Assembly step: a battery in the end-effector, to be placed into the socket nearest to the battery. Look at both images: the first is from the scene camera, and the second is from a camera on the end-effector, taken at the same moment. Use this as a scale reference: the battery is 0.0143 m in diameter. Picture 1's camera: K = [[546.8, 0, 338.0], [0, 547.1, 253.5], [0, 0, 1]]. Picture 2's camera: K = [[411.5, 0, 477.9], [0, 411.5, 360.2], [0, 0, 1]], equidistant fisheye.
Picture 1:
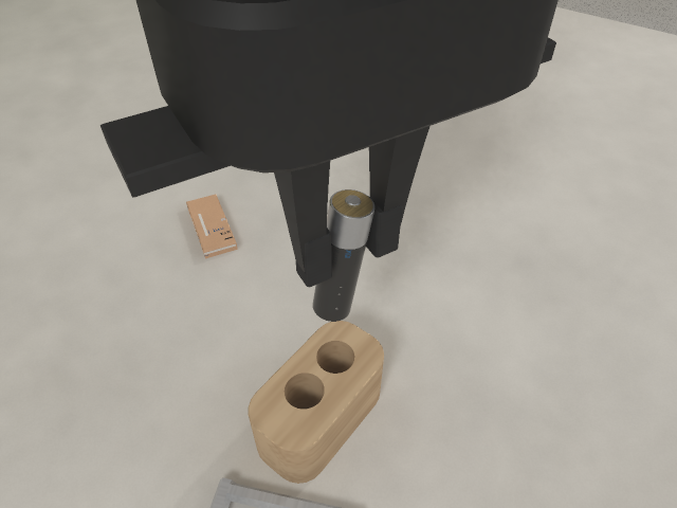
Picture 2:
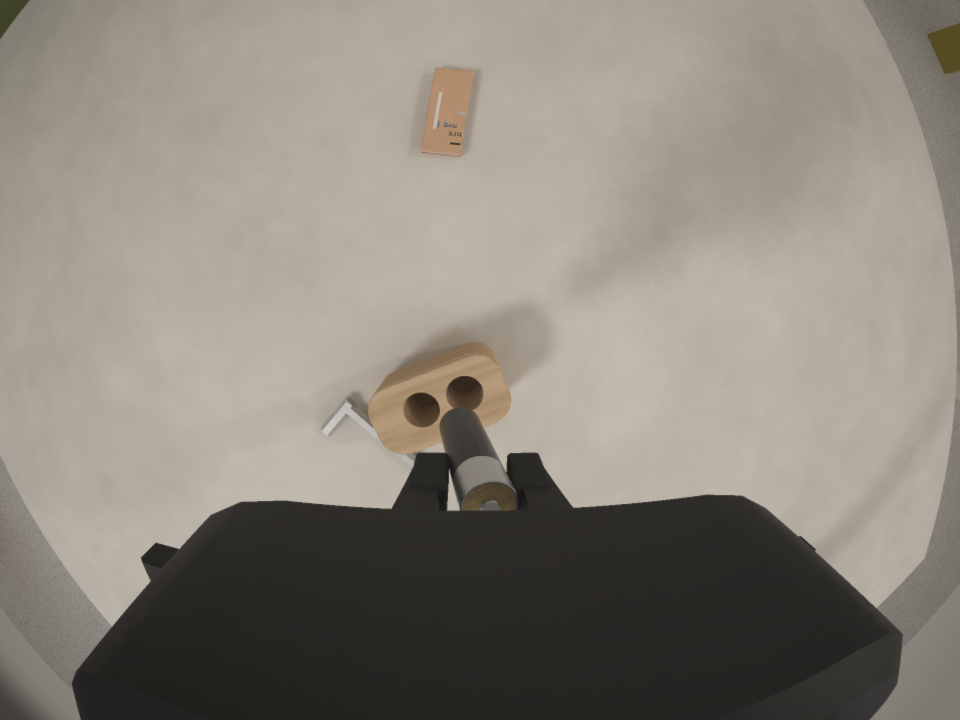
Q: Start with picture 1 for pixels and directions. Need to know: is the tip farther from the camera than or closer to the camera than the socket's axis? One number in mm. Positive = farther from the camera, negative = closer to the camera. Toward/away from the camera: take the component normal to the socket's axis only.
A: -1
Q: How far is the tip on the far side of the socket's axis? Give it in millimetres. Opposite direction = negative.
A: -1
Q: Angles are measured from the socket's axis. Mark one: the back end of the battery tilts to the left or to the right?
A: right
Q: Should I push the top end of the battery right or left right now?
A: Left
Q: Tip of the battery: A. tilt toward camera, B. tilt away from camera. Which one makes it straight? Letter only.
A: B
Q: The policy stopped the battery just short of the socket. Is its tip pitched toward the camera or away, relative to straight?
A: Its tip is pitched toward the camera.
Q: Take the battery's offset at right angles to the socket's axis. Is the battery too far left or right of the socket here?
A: left
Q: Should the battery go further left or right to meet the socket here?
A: right
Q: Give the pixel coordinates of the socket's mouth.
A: [335, 356]
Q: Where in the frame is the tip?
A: [331, 307]
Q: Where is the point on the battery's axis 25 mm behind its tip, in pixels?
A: [341, 259]
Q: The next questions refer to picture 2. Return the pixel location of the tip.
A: [459, 425]
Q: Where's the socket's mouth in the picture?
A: [464, 394]
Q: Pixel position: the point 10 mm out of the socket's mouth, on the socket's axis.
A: [464, 401]
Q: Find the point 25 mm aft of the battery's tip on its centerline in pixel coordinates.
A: [472, 459]
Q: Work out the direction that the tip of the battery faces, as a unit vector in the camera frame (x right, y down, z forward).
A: [-0.18, -0.24, 0.95]
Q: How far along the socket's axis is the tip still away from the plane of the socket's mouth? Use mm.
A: 36 mm
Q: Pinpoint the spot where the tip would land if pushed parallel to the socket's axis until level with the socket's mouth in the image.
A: [460, 395]
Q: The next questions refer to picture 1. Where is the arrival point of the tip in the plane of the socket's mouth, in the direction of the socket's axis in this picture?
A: [332, 359]
